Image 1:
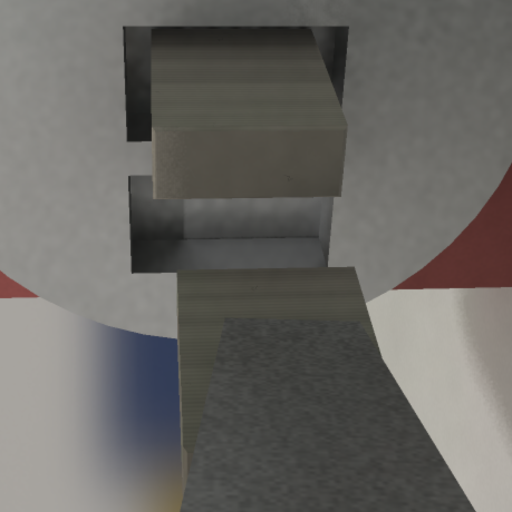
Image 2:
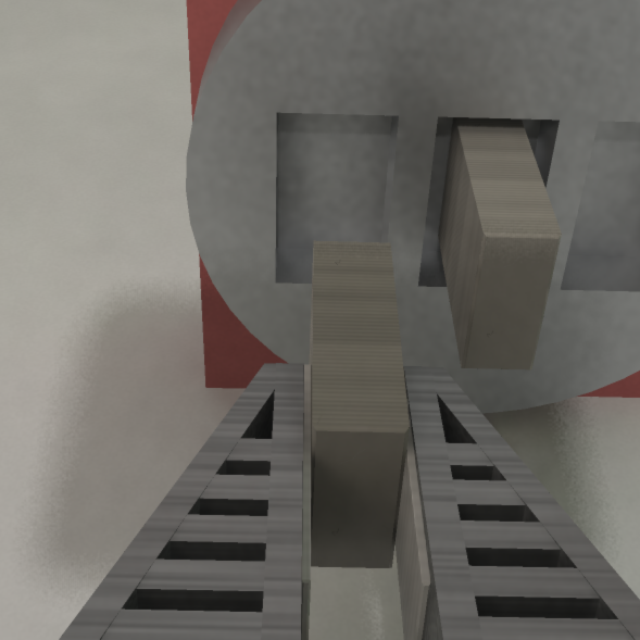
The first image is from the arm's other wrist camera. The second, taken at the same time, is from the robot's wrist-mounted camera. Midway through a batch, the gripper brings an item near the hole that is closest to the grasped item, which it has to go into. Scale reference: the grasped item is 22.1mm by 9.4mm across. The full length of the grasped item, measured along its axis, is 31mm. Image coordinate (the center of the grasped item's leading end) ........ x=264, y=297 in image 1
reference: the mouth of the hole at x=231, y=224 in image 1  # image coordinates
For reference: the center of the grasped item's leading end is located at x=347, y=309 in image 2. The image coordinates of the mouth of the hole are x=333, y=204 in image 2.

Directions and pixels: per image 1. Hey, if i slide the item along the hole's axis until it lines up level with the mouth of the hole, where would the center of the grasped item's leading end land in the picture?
x=250, y=214
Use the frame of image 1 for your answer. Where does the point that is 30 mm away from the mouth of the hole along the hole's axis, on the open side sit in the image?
x=248, y=356
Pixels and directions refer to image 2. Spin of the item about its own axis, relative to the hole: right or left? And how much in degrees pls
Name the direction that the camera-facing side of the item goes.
0.0°
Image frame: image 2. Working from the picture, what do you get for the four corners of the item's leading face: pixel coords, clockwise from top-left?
x=316, y=241, x=386, y=243, x=375, y=371, x=311, y=369
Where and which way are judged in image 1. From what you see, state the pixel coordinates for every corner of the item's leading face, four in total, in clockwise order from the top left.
x=180, y=270, x=350, y=267, x=344, y=322, x=180, y=325
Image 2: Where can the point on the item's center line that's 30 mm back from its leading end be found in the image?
x=354, y=494
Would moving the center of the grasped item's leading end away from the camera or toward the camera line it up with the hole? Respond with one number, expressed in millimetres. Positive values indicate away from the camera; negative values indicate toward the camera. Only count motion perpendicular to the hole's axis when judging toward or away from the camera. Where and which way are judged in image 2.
-3
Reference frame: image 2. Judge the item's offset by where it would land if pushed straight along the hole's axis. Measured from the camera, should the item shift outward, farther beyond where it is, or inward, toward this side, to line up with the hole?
Inward
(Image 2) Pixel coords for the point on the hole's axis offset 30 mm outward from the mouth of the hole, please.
x=337, y=344
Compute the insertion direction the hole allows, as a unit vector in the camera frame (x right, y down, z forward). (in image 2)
[0.01, -0.59, 0.81]
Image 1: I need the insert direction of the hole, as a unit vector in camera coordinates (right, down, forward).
[-0.08, -0.52, 0.85]
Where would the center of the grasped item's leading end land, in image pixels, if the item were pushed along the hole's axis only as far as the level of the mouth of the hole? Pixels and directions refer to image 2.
x=343, y=220
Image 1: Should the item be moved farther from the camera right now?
Yes
